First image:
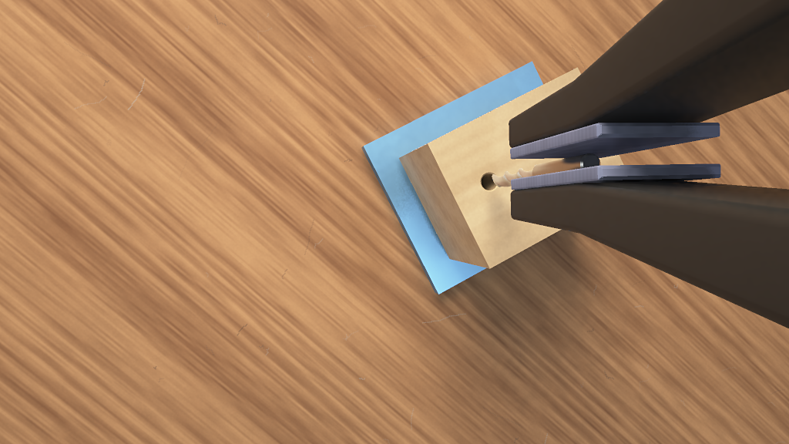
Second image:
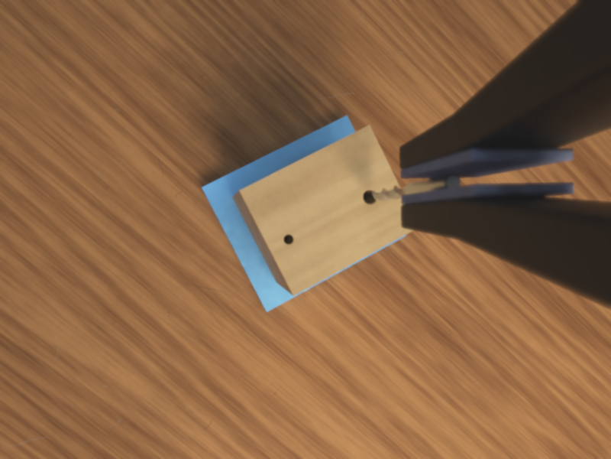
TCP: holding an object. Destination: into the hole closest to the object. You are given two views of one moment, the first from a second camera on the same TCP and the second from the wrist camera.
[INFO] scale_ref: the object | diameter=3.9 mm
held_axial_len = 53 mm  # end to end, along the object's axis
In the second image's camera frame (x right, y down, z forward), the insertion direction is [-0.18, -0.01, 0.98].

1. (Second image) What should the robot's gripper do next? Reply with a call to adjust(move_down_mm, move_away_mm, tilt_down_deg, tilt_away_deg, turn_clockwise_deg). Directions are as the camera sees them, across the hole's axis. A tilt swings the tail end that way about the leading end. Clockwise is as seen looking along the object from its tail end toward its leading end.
adjust(0.0, 0.0, 0, 0, 0)
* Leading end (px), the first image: (496, 180)
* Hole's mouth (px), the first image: (489, 181)
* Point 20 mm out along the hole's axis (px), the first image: (516, 177)
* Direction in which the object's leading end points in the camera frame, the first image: [-0.17, 0.00, 0.99]
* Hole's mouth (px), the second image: (370, 196)
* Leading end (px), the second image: (375, 195)
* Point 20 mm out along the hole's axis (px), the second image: (390, 193)
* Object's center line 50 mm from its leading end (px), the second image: (447, 183)
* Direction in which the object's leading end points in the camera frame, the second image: [-0.19, -0.01, 0.98]
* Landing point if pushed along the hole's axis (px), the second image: (370, 196)
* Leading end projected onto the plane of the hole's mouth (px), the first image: (489, 182)
